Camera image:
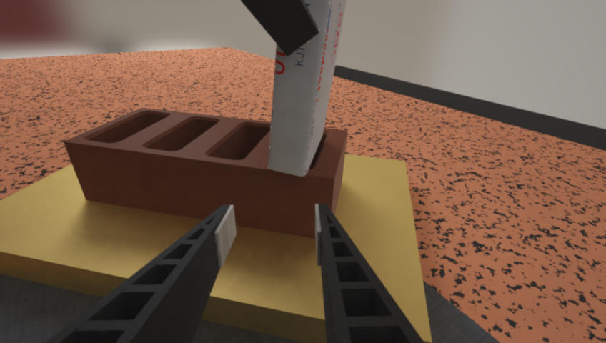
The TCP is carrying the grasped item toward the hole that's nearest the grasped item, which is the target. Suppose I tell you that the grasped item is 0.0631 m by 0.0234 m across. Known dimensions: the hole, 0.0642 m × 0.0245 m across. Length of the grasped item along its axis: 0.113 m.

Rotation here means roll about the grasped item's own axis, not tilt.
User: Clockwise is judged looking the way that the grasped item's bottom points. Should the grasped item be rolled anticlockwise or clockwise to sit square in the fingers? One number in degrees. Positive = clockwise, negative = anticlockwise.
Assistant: 0
